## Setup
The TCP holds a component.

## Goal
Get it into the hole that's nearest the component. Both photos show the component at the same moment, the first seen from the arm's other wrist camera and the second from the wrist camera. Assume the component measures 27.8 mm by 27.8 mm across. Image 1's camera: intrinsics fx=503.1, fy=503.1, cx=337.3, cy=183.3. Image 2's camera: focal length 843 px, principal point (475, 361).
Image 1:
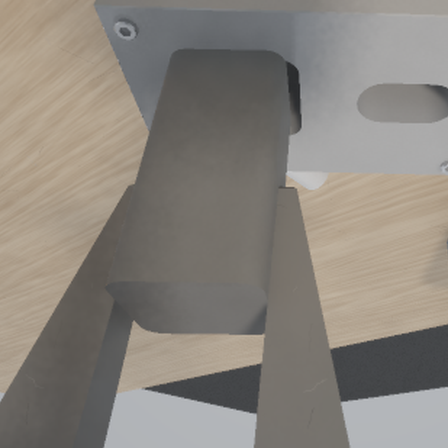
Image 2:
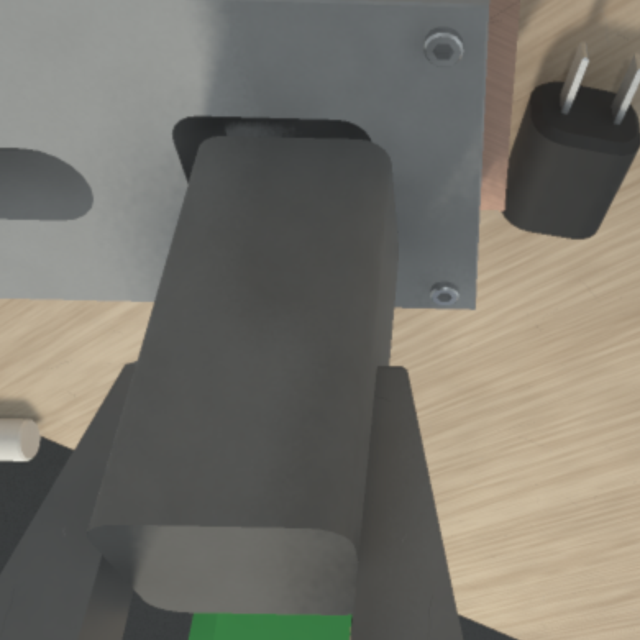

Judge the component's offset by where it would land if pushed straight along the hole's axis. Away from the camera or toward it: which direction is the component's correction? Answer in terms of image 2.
Toward the camera.

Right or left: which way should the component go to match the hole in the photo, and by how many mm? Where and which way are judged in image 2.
Left, 3 mm

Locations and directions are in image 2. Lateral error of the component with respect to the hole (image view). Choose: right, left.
Right

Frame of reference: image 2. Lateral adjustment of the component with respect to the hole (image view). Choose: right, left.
Left
